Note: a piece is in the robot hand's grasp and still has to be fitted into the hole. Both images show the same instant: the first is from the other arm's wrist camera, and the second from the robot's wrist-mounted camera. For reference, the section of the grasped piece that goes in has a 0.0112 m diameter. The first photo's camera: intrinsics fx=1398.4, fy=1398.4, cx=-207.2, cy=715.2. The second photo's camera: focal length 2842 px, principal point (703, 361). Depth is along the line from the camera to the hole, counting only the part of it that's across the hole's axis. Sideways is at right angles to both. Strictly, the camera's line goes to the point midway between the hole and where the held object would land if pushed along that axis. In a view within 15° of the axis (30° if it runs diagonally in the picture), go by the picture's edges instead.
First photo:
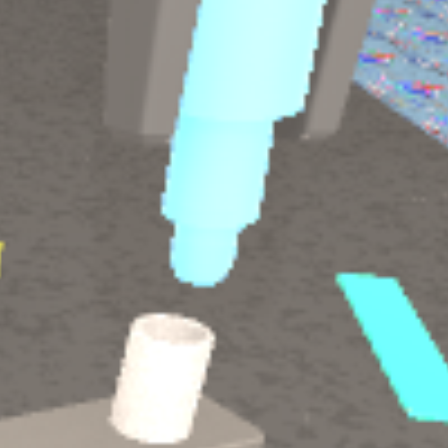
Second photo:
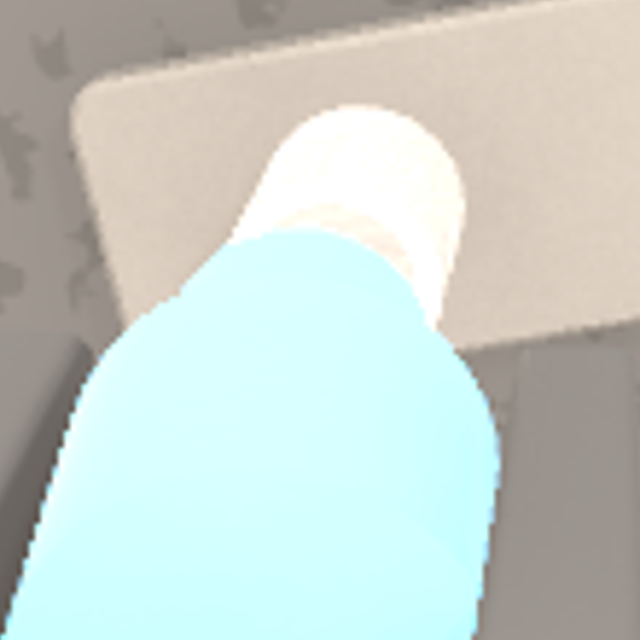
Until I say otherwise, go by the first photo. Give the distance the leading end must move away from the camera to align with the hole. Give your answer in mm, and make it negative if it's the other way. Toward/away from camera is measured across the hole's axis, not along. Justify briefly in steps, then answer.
The first photo: leading end at (199, 275), hole at (173, 329)
The second photo: leading end at (308, 290), hole at (331, 286)
Let g be the gap along the axis, d the offset away from the first photo's camera, and s the offset to the right in the first photo
s ≈ 2.2 mm
In the first photo it looks 10.2 mm out along the axis: 0.93 g + 0.36 d = 10.2
In the second photo it looks 0.8 mm out along the axis: 0.34 g + 0.91 d - 0.23 s = 0.8
Solving: g = 12.2 mm, d = -3.1 mm
=> 3.1
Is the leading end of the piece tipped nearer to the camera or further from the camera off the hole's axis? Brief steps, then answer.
If it were straight, the piece would be seen about 71° from end-on
It's seen about 70° from end-on
Its rear end leans 71 - 70 = 1° nearer to the camera, so its leading end points further from the camera
=> Further
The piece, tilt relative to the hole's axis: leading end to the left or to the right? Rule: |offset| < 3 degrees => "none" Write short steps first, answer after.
Leading end at (199, 275)
30 mm back along its center line: (227, 103)
If it were straight, that would be at (243, 104)
The difference has a component of 15.3 px to the left
At about 5.99 px/mm, that's 15.3 / 5.99 = 2.6 mm
Its rear end leans asin(2.6 / 30) = 5° that way, so its leading end points to the right
=> Right
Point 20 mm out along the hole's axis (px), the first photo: (199, 225)
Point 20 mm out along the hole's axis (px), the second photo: (293, 385)
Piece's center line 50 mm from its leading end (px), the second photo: (264, 631)
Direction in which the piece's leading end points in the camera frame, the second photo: [-0.08, -0.37, 0.93]
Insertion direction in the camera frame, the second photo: [0.00, -0.35, 0.94]
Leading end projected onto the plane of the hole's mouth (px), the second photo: (331, 235)
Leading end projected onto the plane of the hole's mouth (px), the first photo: (183, 338)
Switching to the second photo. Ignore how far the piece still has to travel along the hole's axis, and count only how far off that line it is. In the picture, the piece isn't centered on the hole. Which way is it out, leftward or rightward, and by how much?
Leftward, 1.4 mm
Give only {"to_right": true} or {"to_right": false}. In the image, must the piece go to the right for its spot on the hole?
{"to_right": true}
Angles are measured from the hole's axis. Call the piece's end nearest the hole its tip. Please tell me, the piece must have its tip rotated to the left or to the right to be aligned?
To the right.
